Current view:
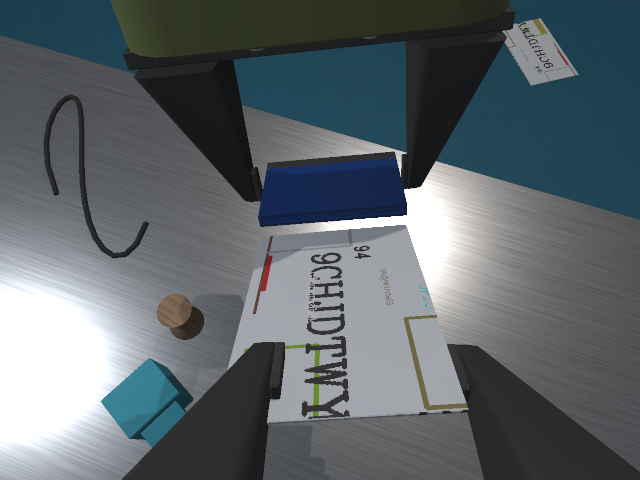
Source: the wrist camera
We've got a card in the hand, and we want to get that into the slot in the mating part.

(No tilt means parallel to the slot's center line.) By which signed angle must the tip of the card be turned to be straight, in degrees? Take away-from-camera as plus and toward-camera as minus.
-12°
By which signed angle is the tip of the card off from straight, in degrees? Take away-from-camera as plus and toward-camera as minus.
+12°
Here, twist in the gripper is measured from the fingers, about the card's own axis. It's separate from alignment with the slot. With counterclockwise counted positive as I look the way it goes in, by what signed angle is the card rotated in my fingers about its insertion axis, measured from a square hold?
6°
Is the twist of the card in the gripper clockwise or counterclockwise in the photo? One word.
counterclockwise
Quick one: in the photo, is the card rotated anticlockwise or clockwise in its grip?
It's rotated anticlockwise in its grip.
